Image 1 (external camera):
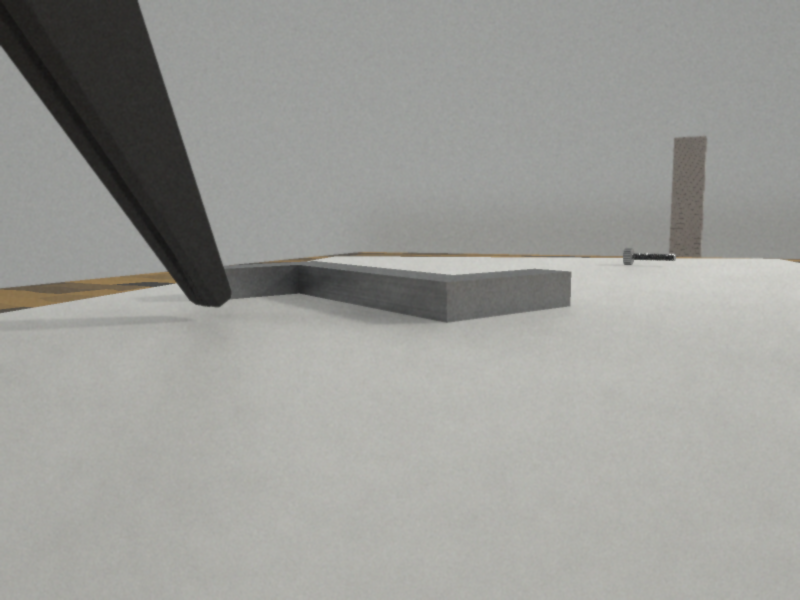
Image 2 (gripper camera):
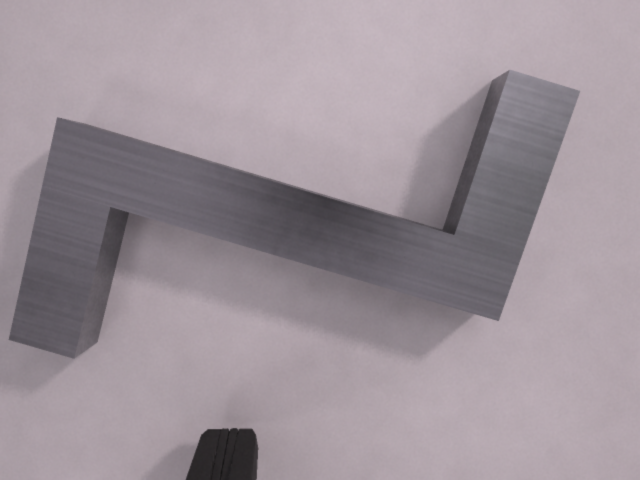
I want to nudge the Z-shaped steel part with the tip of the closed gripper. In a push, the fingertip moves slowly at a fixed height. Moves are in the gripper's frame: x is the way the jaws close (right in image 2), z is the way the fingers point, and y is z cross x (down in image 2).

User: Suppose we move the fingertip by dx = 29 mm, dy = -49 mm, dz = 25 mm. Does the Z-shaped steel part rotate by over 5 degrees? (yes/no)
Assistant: yes

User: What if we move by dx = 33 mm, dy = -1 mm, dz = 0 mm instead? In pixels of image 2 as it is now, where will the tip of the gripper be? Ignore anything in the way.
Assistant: (375, 432)
